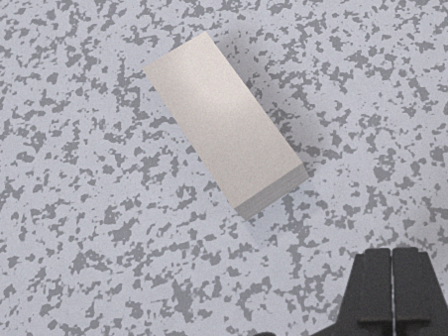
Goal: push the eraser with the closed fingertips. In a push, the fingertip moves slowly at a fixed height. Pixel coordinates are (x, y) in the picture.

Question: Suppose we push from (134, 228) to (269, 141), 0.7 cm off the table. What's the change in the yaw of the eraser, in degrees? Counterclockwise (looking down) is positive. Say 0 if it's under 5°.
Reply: 47
